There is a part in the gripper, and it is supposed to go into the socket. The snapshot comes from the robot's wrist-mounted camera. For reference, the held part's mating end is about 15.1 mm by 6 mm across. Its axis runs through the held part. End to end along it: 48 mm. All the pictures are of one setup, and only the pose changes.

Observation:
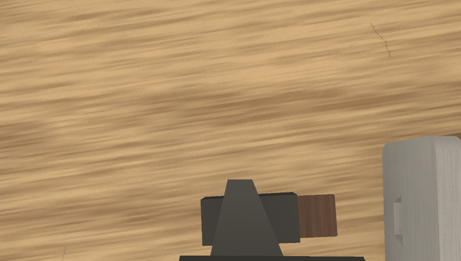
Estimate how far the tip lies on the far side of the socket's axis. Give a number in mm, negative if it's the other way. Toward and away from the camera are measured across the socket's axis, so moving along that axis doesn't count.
2.6
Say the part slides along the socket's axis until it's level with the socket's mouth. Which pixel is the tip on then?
(395, 214)
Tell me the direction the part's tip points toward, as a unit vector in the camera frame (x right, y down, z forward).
[1.00, -0.05, -0.04]

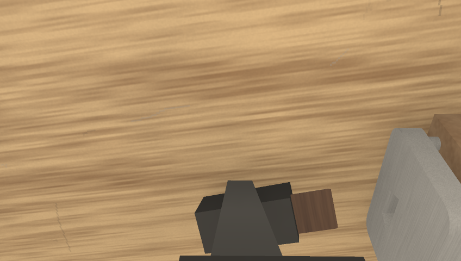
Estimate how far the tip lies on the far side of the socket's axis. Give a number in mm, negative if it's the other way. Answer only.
-1.1
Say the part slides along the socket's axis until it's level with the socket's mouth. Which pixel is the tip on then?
(390, 205)
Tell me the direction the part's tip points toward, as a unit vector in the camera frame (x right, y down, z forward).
[0.96, -0.19, -0.20]

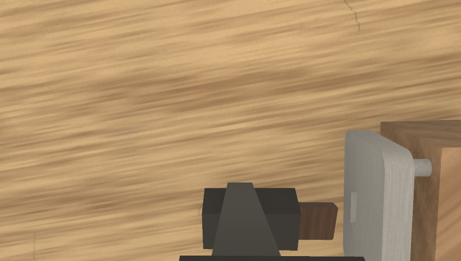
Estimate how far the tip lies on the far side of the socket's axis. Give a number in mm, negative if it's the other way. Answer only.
4.4
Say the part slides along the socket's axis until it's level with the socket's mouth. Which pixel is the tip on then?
(351, 218)
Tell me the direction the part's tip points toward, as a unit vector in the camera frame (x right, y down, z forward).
[1.00, 0.00, 0.00]

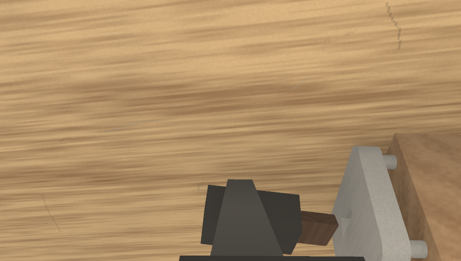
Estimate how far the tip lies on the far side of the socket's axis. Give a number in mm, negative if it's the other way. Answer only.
-1.1
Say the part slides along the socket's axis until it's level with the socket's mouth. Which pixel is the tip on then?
(346, 229)
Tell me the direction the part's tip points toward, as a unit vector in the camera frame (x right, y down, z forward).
[0.99, 0.13, 0.06]

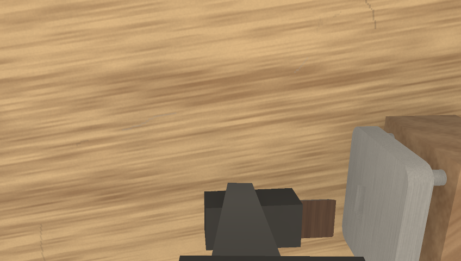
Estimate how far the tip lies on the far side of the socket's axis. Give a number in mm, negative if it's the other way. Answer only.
-2.2
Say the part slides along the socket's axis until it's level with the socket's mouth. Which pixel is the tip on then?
(363, 213)
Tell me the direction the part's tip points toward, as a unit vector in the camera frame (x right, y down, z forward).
[1.00, -0.02, 0.10]
